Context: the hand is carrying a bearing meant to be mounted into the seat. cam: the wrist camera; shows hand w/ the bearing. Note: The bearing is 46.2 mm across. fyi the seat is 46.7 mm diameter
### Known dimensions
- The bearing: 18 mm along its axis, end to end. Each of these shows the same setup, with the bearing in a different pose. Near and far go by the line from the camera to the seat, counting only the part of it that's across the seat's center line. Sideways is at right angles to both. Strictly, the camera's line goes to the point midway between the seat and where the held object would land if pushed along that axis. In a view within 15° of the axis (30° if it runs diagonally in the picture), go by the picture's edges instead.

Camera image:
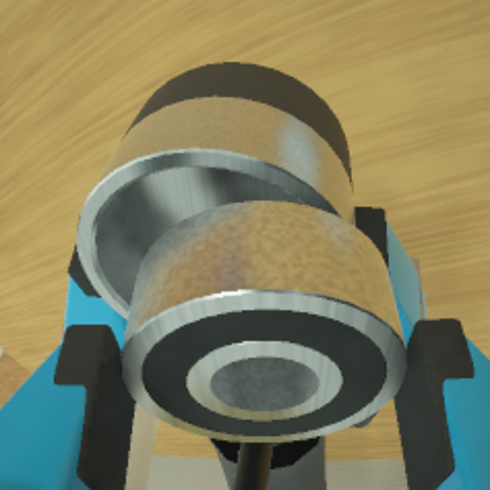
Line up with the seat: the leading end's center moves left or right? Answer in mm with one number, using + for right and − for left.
-10.1
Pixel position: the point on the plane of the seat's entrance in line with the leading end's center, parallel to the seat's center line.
(265, 283)
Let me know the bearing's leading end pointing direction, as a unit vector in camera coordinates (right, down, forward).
[-0.02, -0.77, 0.64]

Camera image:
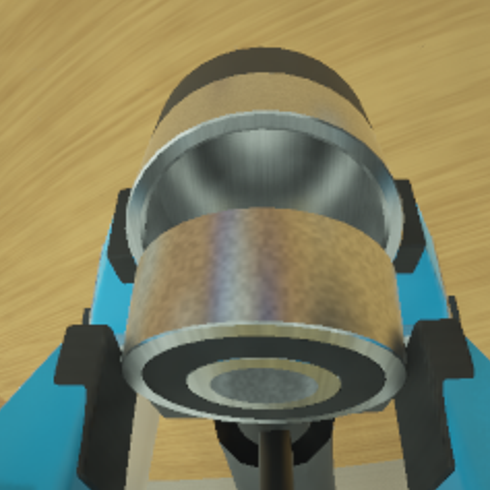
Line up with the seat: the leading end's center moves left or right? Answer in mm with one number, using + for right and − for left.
0.1
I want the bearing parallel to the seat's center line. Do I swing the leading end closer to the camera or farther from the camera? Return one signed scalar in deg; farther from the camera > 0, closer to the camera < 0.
13.3
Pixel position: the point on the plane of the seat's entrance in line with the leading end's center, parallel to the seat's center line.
(264, 250)
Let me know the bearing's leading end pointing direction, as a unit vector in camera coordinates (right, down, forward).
[0.02, -0.87, 0.49]

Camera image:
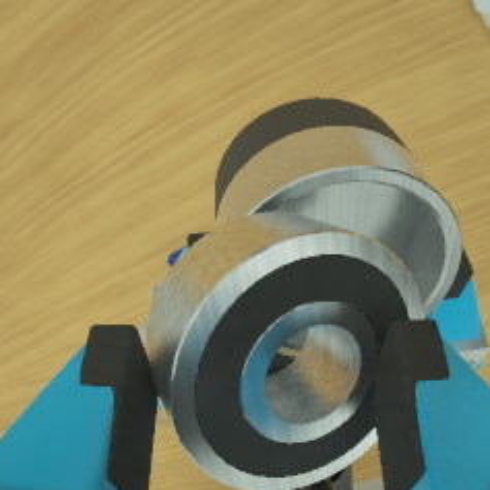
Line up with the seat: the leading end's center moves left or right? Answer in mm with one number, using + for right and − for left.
17.8
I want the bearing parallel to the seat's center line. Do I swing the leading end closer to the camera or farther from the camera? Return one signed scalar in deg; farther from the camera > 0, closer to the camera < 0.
-18.3
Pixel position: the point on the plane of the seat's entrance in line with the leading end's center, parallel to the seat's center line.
(260, 284)
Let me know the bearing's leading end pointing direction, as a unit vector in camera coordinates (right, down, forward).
[-0.42, -0.32, 0.85]

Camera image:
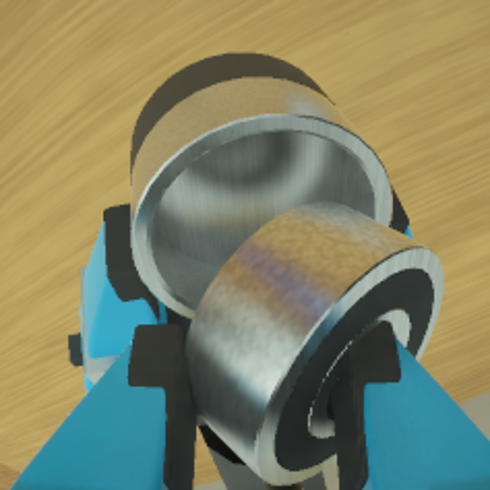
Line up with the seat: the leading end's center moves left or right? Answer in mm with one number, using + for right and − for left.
1.7
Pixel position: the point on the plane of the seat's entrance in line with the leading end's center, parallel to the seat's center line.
(266, 256)
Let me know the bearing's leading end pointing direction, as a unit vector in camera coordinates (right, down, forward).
[-0.66, -0.48, 0.58]

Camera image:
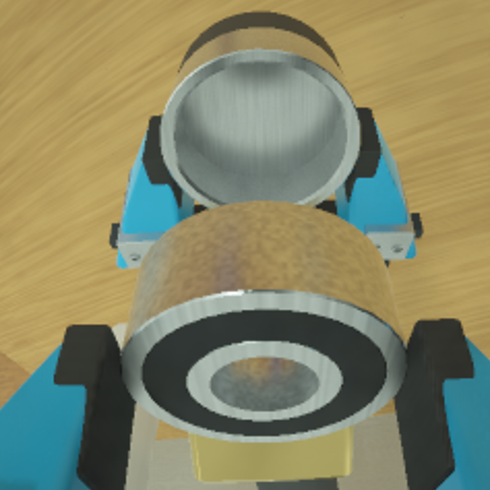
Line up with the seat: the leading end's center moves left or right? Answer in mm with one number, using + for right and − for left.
0.0
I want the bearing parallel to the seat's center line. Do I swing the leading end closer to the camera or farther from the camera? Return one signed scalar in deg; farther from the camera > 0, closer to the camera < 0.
0.0
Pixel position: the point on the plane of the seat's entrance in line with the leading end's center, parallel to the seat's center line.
(260, 144)
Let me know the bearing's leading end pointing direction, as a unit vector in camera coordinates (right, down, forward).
[-0.02, -0.77, 0.64]

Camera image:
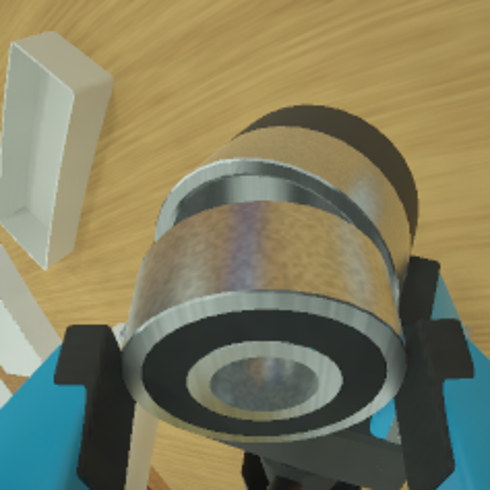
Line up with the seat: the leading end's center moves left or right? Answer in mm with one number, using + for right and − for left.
-1.4
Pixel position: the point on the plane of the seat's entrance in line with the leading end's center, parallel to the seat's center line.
(282, 269)
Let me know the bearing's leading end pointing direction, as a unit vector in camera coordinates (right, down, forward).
[-0.02, -0.77, 0.64]

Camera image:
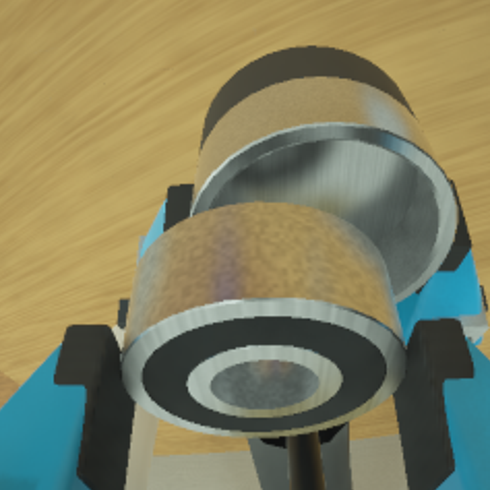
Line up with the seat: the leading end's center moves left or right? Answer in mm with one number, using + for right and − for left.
13.1
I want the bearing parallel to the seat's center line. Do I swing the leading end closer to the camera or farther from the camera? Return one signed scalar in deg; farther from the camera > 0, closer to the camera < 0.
2.1
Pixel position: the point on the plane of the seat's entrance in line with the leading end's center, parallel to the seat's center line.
(260, 251)
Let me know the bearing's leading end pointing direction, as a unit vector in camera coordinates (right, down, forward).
[-0.04, -0.80, 0.60]

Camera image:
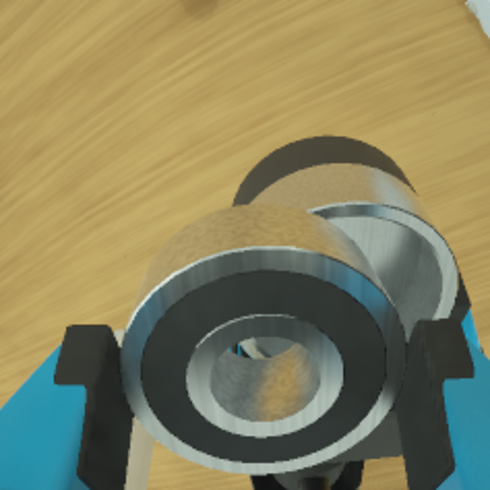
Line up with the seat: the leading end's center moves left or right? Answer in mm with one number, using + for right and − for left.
18.1
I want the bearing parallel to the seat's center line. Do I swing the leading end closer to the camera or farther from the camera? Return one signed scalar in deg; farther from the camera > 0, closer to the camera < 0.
-9.8
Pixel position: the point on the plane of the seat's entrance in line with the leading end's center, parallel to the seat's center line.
(257, 274)
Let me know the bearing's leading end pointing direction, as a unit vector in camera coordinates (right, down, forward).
[-0.07, -0.51, 0.86]
